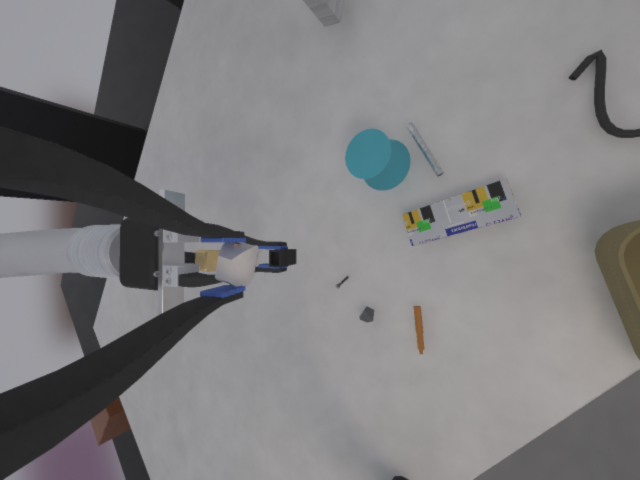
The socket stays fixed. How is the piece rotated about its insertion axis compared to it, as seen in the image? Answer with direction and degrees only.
clockwise 15 degrees

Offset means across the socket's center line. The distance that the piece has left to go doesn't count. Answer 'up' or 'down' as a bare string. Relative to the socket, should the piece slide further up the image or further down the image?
down

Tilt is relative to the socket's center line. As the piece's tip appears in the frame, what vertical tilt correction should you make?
Tip tilted down

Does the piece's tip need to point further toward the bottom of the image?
Yes

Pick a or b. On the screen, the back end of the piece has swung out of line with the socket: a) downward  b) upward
a

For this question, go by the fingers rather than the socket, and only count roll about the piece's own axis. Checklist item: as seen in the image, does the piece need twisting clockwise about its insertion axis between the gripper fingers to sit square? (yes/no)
No

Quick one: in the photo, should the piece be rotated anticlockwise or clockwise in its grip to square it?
It should be rotated anticlockwise in its grip.

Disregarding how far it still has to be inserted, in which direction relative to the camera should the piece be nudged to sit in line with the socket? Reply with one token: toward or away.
toward

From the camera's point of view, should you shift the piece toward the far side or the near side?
The near side
